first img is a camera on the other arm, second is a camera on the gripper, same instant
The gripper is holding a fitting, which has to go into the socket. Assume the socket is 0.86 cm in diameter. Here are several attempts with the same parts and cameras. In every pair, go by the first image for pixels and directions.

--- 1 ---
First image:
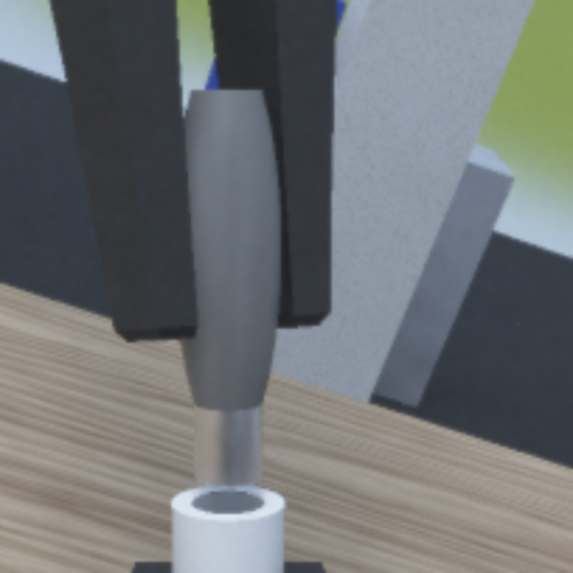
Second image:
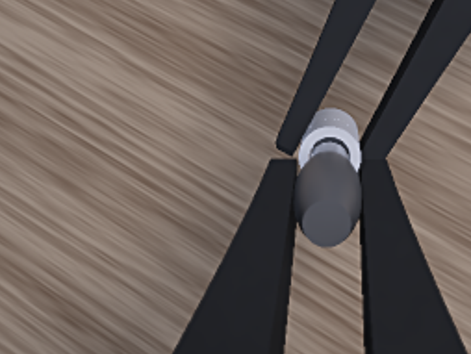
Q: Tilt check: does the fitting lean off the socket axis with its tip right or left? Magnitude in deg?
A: 0°
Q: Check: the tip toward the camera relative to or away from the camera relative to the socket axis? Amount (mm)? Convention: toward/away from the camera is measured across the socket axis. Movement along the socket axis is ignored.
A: away, 0.1 mm
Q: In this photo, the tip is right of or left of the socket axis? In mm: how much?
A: right, 0.1 mm

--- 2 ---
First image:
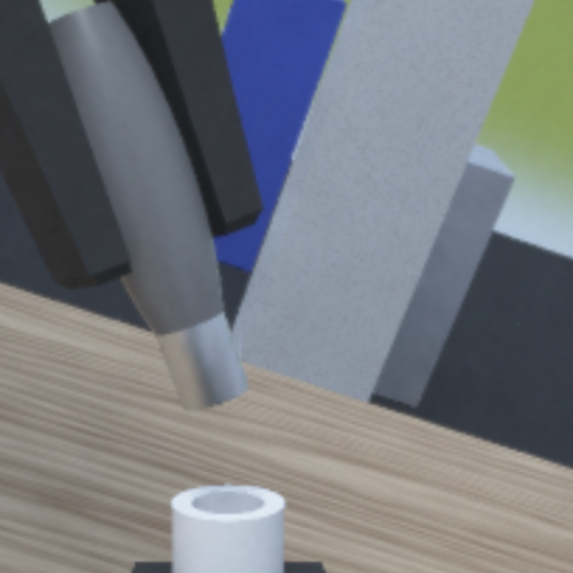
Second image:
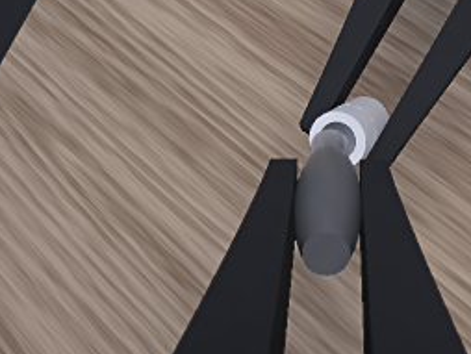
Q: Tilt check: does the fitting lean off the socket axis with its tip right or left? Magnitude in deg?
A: right, 19°
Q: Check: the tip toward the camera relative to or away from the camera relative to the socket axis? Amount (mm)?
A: toward, 2.4 mm
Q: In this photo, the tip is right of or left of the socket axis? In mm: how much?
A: left, 1.3 mm
